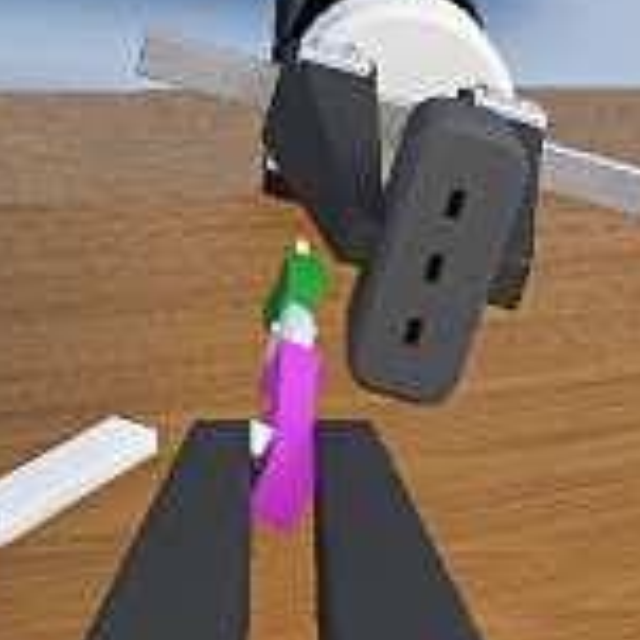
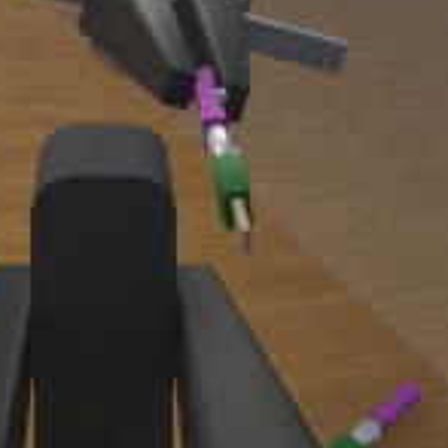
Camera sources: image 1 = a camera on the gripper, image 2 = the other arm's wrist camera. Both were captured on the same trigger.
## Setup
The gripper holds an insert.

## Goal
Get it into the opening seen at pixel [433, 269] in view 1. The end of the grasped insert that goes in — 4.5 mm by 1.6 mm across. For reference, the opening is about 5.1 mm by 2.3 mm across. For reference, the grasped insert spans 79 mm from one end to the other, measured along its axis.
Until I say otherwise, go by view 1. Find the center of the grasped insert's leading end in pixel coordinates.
(296, 251)

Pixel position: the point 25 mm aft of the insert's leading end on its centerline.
(293, 308)

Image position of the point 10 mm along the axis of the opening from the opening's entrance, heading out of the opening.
(438, 290)

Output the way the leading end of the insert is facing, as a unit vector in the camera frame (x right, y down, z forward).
[0.03, -0.19, 0.98]

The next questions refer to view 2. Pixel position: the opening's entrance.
(106, 269)

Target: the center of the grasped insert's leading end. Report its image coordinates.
(246, 241)

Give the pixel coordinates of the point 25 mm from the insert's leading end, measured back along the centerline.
(228, 177)

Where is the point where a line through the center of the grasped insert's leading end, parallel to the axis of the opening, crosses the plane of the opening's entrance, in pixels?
(255, 271)

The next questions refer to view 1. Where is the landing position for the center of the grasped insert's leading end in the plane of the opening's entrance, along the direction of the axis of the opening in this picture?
(297, 233)

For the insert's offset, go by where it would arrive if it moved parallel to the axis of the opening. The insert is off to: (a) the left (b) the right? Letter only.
a

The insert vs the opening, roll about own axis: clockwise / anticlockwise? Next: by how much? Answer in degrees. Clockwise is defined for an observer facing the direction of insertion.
Can't tell exactly from this view: somewhere between 16° clockwise and 12° anticlockwise. A closer look or another angle would help.

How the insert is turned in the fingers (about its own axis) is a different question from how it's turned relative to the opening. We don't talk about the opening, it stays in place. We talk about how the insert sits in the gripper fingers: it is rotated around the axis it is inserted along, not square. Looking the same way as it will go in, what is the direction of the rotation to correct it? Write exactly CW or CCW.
CCW

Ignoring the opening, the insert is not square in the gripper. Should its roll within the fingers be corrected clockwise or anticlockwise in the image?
Anticlockwise

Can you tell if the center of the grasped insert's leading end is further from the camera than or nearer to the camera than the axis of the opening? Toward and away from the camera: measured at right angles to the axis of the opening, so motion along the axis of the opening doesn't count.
Nearer

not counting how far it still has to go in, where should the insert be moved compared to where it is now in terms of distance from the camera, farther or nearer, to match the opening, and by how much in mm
farther, 8.5 mm

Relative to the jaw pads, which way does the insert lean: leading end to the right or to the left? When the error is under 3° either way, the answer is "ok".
ok

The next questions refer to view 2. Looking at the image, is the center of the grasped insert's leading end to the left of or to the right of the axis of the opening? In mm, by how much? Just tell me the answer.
23.8 mm right

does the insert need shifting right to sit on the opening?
no
